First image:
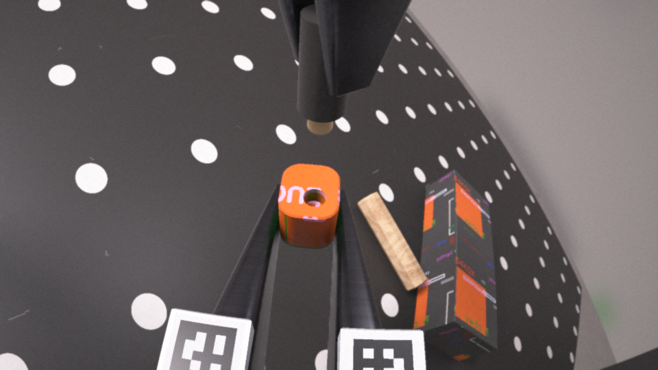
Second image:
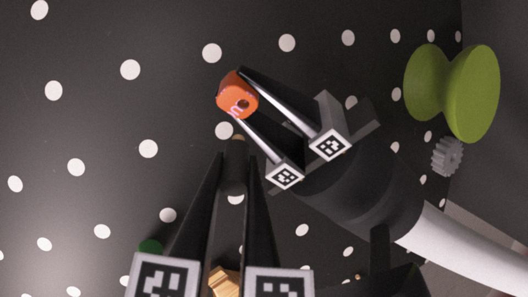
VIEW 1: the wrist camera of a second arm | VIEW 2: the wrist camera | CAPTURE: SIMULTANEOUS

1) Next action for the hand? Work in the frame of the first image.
It's lined up and straight, so slide it straight in.
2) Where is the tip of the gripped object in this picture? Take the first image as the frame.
(319, 126)
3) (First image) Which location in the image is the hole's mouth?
(314, 197)
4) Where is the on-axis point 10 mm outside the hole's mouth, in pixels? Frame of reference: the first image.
(316, 173)
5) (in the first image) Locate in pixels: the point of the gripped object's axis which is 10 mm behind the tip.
(323, 90)
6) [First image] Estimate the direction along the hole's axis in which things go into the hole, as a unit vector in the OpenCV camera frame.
[-0.08, 0.64, 0.76]
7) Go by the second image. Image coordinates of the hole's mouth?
(243, 104)
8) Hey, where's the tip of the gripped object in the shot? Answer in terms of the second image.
(238, 138)
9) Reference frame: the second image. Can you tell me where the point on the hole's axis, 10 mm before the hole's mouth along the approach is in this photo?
(241, 116)
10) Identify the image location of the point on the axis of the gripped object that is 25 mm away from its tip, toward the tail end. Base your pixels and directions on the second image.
(233, 183)
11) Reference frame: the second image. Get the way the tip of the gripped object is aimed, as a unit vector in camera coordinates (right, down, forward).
[0.01, -0.71, 0.71]
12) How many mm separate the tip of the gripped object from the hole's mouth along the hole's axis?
26 mm
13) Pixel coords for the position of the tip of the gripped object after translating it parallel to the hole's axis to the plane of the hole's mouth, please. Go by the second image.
(242, 104)
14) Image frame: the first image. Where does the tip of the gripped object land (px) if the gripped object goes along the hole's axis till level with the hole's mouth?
(314, 197)
